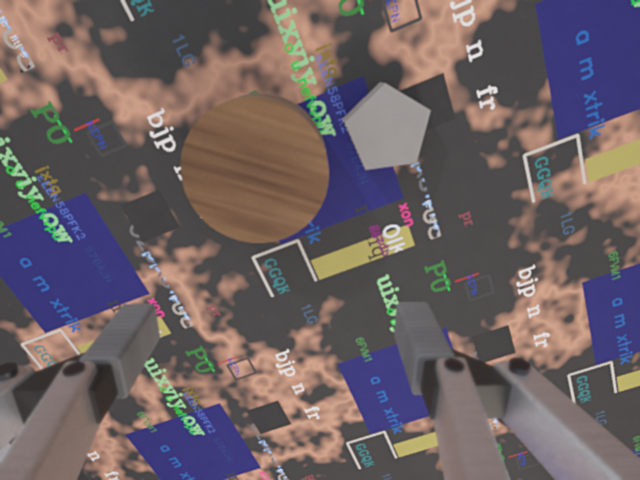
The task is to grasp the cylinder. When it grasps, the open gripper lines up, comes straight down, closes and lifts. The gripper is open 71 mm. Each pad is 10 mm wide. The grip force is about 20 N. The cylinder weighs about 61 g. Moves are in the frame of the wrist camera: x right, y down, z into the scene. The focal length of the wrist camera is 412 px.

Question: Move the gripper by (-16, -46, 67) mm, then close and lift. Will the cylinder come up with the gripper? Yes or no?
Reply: Yes

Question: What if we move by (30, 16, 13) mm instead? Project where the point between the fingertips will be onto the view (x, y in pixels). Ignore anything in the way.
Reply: (371, 360)

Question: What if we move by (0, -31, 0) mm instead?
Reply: (277, 215)

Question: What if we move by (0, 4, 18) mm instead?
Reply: (283, 322)

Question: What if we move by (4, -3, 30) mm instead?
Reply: (297, 297)

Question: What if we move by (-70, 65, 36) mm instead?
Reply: (105, 469)

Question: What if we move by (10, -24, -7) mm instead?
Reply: (310, 242)

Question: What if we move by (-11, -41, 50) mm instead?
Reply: (262, 199)
